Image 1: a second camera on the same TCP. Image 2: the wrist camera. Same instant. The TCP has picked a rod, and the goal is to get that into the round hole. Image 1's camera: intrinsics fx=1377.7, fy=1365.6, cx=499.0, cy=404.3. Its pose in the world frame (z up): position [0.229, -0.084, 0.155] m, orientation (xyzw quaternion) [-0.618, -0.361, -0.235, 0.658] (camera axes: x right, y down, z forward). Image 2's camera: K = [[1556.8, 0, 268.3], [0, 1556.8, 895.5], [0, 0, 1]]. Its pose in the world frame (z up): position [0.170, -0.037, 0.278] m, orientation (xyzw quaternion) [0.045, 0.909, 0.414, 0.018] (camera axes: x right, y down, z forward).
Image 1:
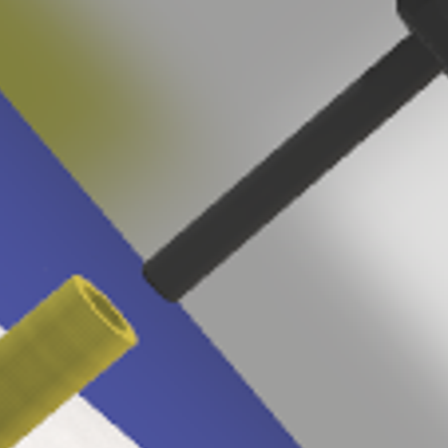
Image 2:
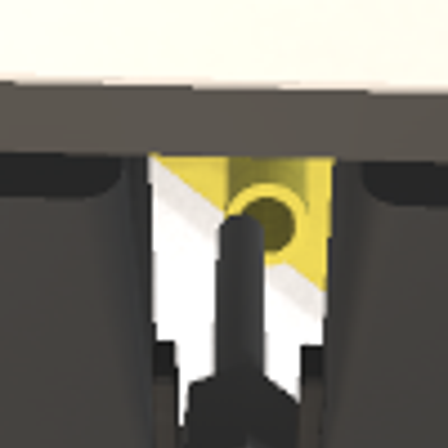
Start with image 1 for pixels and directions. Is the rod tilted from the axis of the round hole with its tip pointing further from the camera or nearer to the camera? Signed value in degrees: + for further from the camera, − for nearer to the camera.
1

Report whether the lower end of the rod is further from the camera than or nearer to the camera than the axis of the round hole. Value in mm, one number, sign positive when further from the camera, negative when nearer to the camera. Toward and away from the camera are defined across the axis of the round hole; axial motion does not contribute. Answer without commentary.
-2.6

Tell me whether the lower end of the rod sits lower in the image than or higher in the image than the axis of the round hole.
lower

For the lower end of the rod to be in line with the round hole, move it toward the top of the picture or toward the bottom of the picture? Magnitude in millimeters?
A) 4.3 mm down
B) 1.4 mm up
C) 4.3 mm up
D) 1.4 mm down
B

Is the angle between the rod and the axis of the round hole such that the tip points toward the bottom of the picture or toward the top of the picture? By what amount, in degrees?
1° down
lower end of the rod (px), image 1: (155, 286)
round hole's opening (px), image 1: (105, 309)
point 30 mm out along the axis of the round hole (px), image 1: (356, 97)
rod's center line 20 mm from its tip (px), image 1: (324, 140)
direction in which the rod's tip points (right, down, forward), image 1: [-0.76, 0.65, 0.05]
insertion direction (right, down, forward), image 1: [-0.77, 0.64, 0.02]
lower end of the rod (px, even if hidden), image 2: (240, 235)
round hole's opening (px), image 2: (266, 225)
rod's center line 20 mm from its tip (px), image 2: (239, 340)
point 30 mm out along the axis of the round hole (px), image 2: (268, 393)
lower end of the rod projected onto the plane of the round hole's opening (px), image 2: (241, 209)
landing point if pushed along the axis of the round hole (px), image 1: (111, 324)
